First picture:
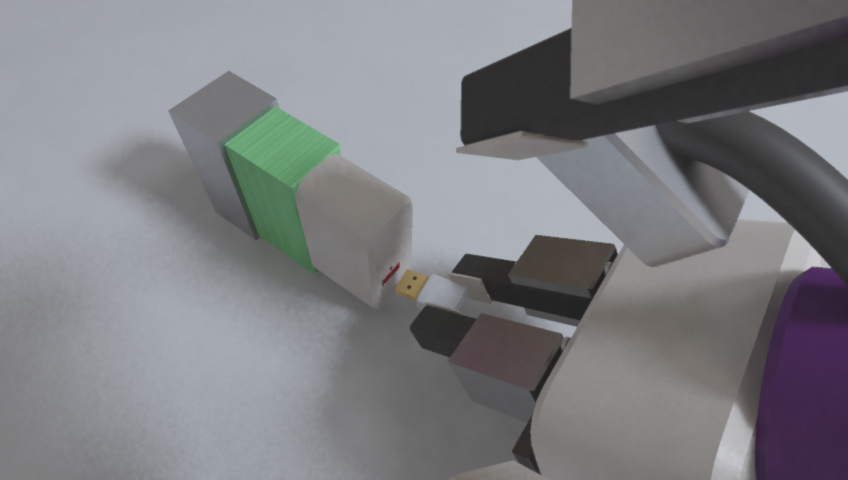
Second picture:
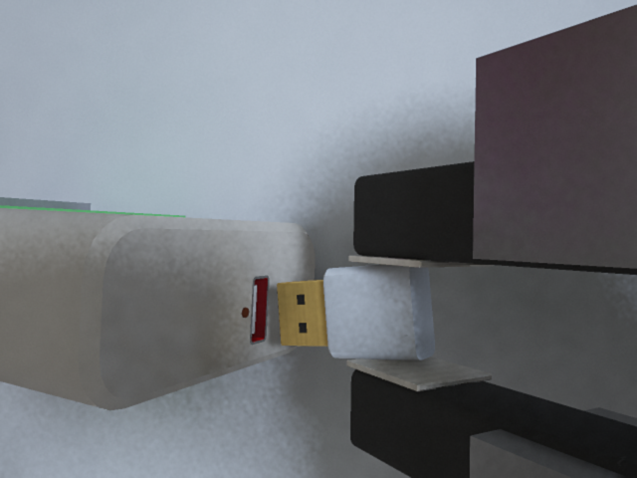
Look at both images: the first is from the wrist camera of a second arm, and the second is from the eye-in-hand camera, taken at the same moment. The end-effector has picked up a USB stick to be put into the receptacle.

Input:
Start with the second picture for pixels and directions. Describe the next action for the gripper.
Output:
Swing the USB stick's tail end 7° toward the bottom of the picture and 9° away from the viewer, pivoting on its tip. Then push it straight in.
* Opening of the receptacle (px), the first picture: (390, 274)
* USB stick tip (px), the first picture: (401, 281)
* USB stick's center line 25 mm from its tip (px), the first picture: (451, 301)
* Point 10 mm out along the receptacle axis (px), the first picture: (408, 285)
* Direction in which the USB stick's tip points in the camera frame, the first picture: [-0.88, -0.32, 0.35]
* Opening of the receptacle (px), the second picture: (259, 309)
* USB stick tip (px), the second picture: (285, 313)
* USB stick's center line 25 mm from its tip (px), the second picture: (400, 310)
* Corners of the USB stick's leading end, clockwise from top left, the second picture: (275, 283), (290, 281), (294, 342), (280, 345)
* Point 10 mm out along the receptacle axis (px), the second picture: (303, 315)
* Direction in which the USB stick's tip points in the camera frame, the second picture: [-0.82, 0.10, 0.57]
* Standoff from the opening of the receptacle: 6.0 mm
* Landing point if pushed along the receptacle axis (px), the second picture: (259, 309)
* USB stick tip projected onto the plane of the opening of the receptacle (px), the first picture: (390, 274)
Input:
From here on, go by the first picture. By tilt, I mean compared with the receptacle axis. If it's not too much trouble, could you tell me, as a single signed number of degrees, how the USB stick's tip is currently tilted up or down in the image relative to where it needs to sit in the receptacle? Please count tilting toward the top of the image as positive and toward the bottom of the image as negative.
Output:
-11°
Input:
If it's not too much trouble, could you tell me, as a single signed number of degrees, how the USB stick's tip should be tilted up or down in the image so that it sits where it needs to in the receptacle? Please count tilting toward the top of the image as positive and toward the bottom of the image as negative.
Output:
+11°
